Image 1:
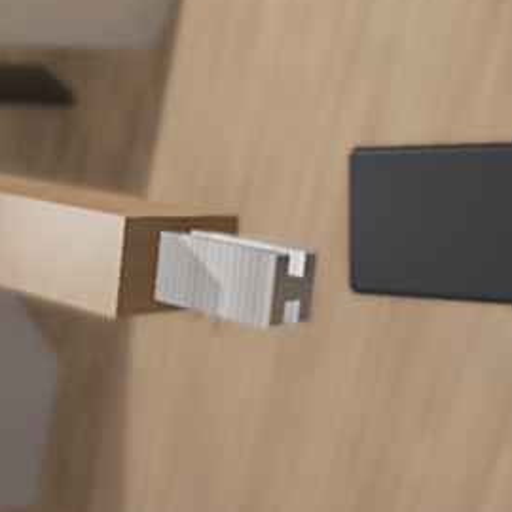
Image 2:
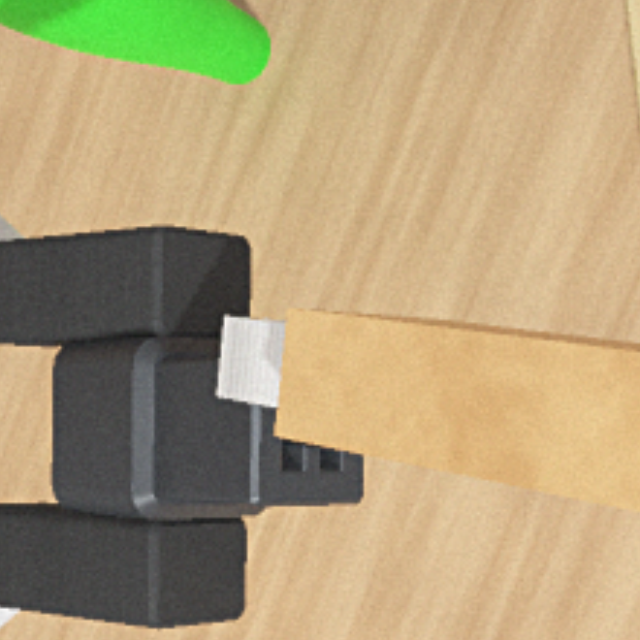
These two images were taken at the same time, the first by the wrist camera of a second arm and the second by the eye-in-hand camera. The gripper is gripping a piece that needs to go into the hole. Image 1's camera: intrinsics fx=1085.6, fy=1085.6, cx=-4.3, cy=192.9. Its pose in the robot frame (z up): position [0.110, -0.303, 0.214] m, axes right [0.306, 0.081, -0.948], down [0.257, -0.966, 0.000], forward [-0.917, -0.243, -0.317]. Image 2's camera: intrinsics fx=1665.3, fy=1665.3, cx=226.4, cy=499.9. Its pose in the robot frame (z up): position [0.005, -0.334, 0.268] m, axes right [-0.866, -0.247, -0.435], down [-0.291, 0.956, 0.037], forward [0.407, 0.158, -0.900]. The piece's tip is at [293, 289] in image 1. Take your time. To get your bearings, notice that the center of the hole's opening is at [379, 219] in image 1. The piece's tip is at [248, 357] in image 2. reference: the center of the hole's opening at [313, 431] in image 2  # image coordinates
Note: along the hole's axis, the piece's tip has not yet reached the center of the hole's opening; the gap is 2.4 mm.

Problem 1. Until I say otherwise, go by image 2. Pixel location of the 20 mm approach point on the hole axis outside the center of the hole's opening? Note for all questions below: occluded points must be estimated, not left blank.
[536, 436]
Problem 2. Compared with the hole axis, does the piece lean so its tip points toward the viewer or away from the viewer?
toward
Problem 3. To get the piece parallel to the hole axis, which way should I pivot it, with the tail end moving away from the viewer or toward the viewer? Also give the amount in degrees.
toward, 4.0°
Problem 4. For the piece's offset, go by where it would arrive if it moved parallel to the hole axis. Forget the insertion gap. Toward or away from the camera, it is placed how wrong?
Too much toward the camera
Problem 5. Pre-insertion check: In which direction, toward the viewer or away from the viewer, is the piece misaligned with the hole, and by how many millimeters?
Toward the viewer, 7.6 mm
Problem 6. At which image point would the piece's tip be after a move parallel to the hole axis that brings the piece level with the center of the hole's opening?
[225, 358]
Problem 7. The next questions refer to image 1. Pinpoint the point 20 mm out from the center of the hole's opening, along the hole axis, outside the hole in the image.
[155, 215]
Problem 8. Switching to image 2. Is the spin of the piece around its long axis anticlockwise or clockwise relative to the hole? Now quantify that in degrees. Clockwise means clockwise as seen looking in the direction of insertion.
clockwise, 0.1°
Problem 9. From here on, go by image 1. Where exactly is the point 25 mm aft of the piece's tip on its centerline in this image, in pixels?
[45, 233]
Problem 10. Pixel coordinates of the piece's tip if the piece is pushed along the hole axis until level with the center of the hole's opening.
[326, 291]
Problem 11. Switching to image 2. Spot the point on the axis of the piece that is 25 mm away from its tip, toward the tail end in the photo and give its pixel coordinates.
[565, 408]
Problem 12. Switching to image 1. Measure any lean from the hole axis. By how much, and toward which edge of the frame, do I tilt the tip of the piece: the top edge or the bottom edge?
7.4° toward the top edge
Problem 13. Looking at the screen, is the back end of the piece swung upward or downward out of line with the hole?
upward
